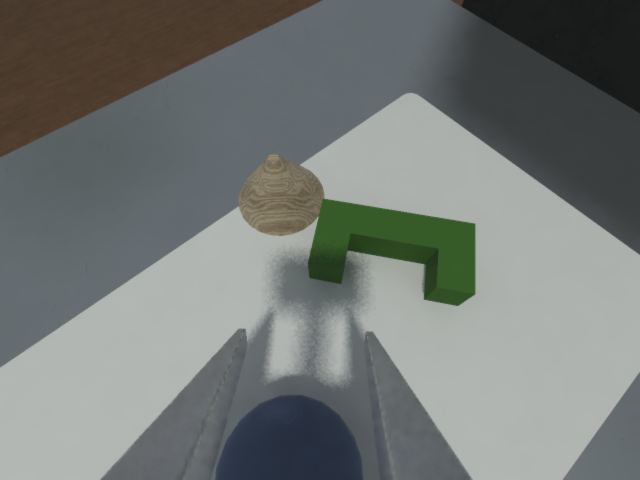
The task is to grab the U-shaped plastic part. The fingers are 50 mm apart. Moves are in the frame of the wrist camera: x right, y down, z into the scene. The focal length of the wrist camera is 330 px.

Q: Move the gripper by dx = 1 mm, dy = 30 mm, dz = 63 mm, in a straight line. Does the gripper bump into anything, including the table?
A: Yes.
